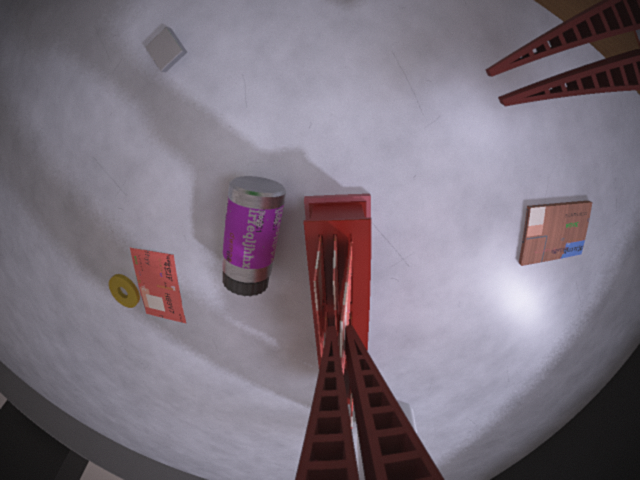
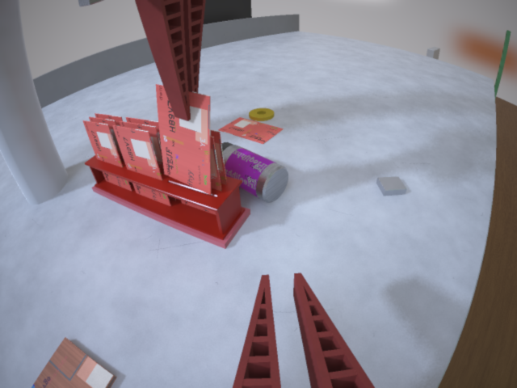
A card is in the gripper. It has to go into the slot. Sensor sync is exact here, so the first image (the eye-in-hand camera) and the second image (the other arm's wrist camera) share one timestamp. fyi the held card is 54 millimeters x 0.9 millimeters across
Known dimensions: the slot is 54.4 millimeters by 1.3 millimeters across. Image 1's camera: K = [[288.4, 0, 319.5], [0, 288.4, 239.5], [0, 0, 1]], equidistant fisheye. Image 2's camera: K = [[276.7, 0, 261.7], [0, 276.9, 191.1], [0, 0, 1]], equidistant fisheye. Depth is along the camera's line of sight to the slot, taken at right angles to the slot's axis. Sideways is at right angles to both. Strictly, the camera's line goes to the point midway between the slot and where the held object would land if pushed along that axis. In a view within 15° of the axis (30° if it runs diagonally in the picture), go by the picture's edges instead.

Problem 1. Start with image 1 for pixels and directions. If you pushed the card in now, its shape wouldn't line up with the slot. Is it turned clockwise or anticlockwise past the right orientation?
It's turned clockwise past it.
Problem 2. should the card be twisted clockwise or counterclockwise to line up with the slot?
counterclockwise
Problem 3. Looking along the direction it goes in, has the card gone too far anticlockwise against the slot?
No
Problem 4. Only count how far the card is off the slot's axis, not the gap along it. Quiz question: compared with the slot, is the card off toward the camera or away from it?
Away from it
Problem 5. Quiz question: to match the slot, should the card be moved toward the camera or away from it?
Toward it
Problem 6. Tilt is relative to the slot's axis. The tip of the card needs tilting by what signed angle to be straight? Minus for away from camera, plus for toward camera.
+6.4°
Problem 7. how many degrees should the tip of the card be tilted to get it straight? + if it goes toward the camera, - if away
+6.4°
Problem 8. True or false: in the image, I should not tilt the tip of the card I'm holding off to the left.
False
